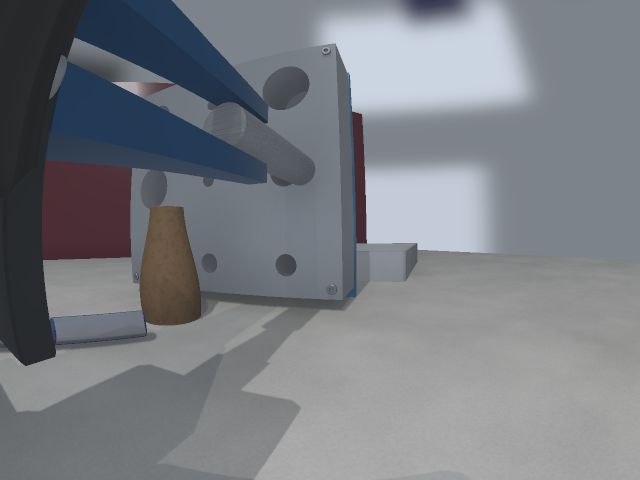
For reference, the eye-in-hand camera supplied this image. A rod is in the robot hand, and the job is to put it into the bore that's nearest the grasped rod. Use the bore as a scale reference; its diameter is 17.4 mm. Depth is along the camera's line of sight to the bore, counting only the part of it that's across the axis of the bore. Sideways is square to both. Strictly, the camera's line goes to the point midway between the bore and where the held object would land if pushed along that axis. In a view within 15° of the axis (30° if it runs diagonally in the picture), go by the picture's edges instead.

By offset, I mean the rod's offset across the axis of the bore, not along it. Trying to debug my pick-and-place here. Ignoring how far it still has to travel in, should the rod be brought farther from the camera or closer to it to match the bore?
Farther
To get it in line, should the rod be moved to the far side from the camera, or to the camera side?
To the far side from the camera, 8 mm.
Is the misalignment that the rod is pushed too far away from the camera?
No
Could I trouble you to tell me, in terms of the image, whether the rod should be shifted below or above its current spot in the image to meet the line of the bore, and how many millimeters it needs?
Below, 4 mm
